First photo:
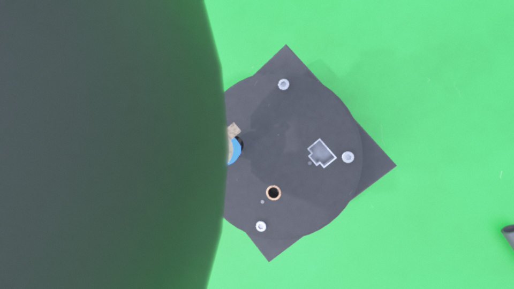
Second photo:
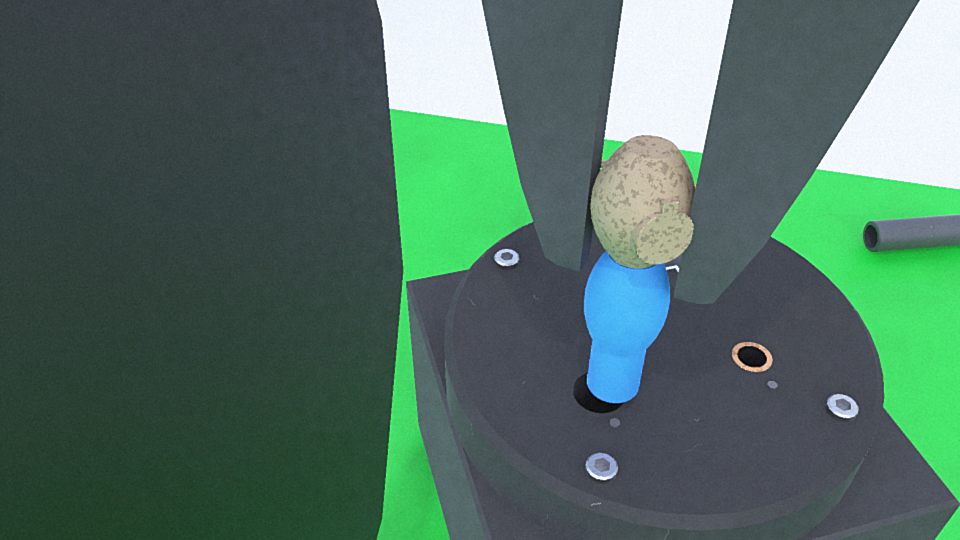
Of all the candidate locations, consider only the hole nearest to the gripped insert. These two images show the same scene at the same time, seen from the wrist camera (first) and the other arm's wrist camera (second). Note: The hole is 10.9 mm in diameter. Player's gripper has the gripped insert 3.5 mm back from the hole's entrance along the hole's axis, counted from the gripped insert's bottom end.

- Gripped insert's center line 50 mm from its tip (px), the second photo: [648, 168]

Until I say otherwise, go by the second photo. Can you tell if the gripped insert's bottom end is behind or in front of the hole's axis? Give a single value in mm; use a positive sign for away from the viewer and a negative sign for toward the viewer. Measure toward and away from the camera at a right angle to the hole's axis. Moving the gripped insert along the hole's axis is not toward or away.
-1
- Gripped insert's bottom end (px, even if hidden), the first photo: [232, 149]
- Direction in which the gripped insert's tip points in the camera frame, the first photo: [0.12, 0.00, 0.99]
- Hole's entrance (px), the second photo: [599, 391]
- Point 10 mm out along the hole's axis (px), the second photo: [604, 360]

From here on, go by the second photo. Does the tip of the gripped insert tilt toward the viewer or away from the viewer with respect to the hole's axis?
Toward
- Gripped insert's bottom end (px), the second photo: [612, 385]
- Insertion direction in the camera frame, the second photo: [0.00, 0.73, 0.68]
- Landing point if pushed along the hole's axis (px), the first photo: [234, 149]
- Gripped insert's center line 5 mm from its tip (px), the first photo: [230, 149]
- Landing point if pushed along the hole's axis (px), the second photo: [610, 396]
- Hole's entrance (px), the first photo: [234, 145]

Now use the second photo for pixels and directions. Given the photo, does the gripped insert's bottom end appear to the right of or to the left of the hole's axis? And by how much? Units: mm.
Right, 2 mm

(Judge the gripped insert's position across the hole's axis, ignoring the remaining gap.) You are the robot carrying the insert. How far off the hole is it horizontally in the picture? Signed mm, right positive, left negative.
+2 mm
